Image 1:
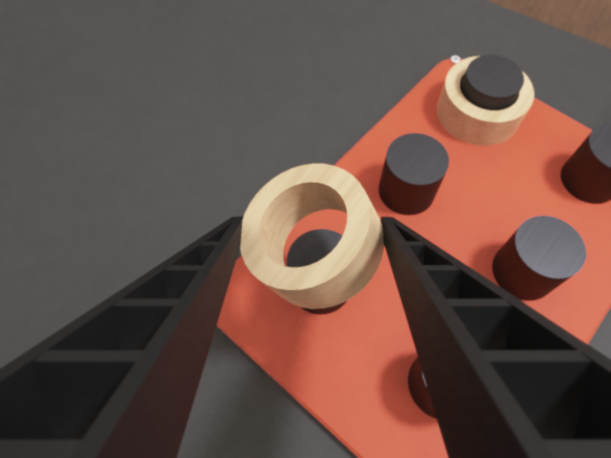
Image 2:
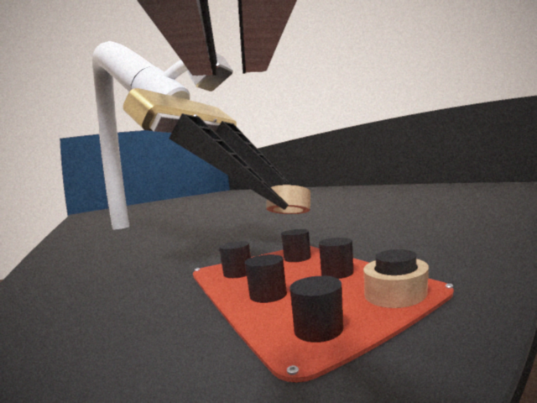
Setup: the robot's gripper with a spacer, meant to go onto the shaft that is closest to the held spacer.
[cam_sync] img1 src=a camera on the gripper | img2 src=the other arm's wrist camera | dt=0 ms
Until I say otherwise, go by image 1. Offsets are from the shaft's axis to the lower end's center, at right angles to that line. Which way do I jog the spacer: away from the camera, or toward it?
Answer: away
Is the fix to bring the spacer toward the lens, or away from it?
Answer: Away from the lens, 4 mm.
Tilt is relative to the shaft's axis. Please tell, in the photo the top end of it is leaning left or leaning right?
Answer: left
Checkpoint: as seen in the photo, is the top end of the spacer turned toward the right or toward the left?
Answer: left
